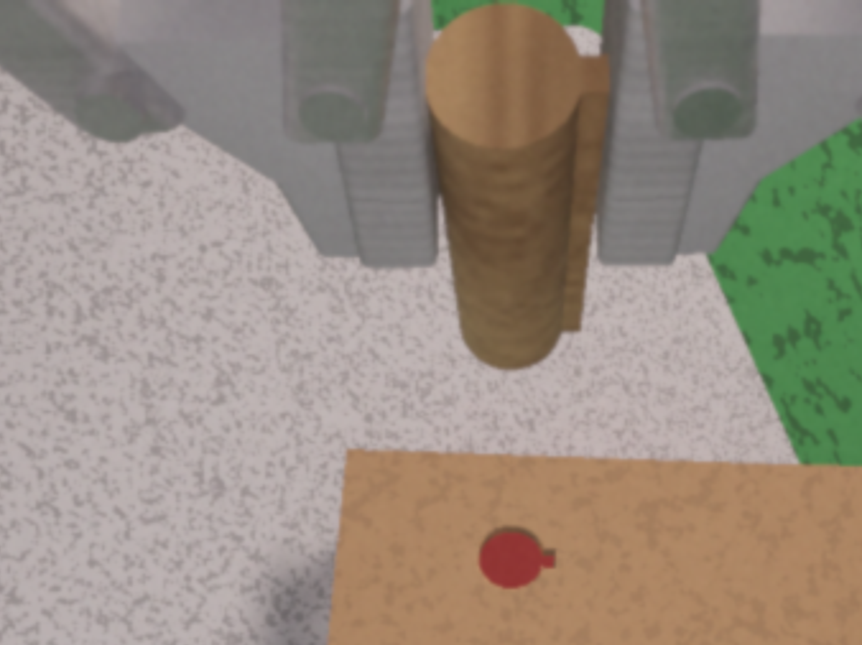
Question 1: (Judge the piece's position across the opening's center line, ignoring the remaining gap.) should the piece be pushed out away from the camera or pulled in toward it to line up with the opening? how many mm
pushed out away from the camera, 2 mm

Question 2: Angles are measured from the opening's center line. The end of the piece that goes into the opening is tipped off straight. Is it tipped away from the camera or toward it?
away
